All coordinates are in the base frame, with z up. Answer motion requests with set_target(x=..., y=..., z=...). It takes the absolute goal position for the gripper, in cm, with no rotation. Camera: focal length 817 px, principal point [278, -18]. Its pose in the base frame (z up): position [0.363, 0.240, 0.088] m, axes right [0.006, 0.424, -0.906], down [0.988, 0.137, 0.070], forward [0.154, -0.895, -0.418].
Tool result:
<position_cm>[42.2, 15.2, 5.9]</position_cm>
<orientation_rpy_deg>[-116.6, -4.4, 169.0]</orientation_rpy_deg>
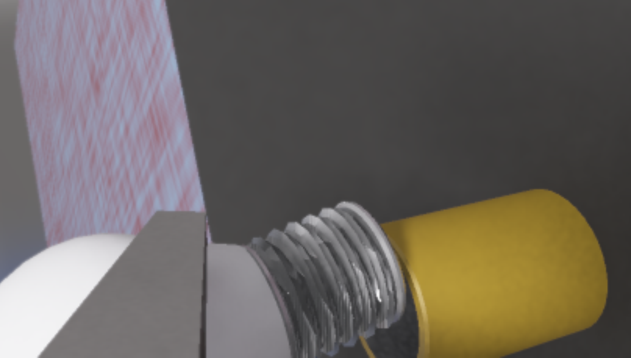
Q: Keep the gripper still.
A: set_target(x=42.2, y=15.2, z=5.9)
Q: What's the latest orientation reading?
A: [-116.6, -4.4, 169.0]
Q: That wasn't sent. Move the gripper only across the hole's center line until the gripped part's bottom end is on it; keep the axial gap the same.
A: set_target(x=43.0, y=15.1, z=5.9)
